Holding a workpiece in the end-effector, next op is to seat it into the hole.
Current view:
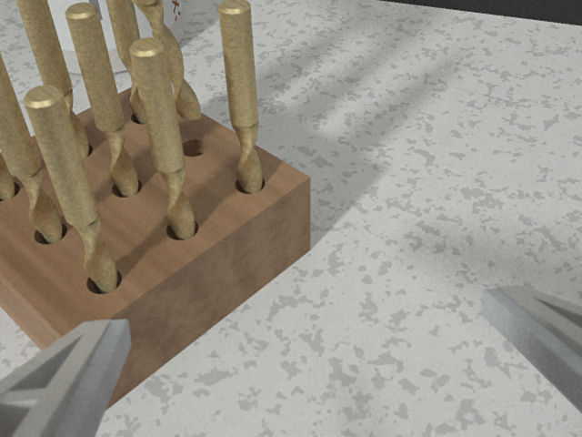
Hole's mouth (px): (193, 148)
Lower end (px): (190, 115)
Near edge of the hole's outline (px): (195, 156)
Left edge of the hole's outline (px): (179, 149)
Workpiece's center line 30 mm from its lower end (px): (154, 17)
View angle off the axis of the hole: 53 degrees
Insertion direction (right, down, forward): [0.02, 0.72, 0.70]
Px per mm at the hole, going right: 3.8
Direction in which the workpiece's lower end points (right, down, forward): [0.15, 0.59, 0.79]
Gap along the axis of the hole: 9.9 mm
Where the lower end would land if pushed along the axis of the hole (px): (195, 146)
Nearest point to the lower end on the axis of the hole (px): (189, 117)

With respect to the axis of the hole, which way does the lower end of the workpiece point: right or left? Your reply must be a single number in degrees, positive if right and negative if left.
+9

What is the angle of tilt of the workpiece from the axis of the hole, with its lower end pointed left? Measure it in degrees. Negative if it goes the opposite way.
-9

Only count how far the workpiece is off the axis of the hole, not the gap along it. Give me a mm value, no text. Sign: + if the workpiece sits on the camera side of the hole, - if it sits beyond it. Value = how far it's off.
-0.7

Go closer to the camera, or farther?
Closer.

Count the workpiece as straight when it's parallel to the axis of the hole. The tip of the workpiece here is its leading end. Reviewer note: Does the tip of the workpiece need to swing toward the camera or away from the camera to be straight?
The tip needs to swing 7° toward the camera.
